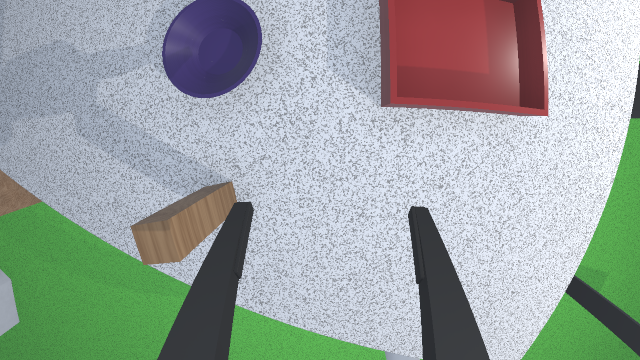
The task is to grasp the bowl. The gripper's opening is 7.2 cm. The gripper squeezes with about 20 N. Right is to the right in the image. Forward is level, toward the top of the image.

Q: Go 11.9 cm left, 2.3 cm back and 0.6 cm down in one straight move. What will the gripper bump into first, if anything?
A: Nothing
